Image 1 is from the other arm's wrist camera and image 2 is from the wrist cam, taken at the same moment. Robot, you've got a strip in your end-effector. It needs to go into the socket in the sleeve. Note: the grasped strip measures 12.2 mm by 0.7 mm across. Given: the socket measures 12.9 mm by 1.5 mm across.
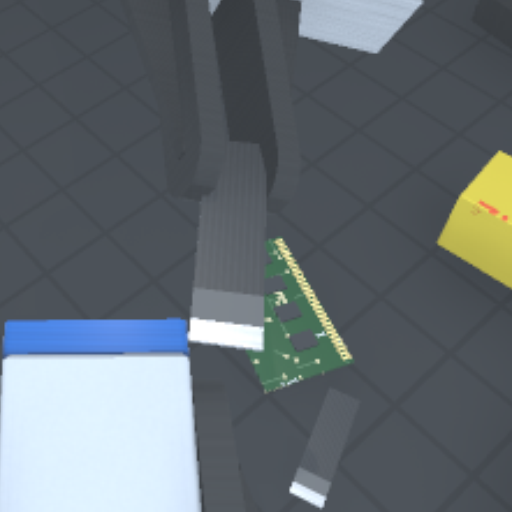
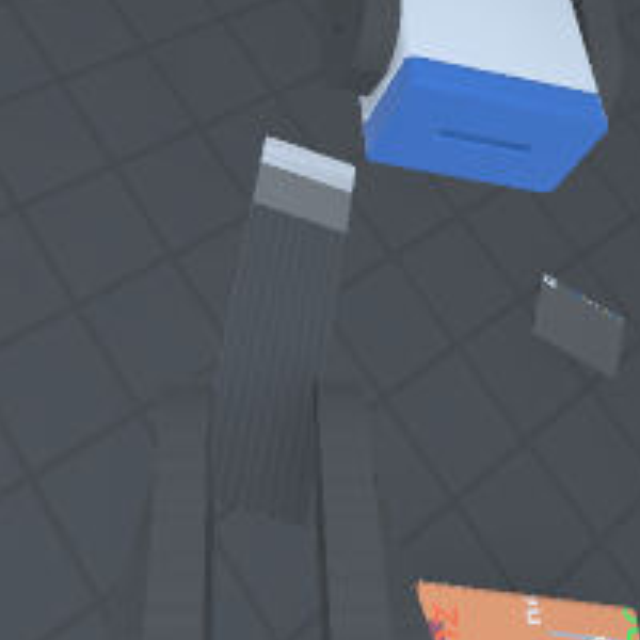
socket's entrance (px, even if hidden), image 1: x=95, y=339
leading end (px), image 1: x=225, y=345
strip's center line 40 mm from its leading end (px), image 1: x=235, y=161
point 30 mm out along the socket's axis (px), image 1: x=93, y=180
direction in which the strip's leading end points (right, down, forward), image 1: [-0.16, 0.77, -0.62]
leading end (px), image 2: x=310, y=152
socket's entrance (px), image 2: x=485, y=142
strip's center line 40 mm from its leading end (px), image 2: x=257, y=461
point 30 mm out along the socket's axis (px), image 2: x=528, y=360
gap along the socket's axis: 1 mm
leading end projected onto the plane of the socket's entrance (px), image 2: x=310, y=143
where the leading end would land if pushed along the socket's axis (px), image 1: x=226, y=354
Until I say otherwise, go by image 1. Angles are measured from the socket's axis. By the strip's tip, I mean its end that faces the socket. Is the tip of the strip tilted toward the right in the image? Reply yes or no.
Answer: no
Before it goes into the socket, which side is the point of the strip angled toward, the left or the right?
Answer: It's angled toward the left.
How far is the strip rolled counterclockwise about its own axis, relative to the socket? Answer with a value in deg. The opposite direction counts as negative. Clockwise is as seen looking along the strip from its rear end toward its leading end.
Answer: -2
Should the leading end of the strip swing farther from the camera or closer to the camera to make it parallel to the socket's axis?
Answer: farther
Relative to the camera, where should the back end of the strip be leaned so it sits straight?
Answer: Toward the camera
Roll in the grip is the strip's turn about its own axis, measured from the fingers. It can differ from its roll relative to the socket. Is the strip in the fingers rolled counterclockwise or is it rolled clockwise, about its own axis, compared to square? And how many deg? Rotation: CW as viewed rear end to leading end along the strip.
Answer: clockwise, 19°
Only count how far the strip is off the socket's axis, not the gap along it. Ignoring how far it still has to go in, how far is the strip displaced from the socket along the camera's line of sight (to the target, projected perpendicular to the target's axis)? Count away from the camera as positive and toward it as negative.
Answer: +9 mm
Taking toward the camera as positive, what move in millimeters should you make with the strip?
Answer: 9 mm
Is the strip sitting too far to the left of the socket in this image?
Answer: No
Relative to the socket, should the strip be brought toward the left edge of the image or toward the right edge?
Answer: It should be brought toward the left edge.
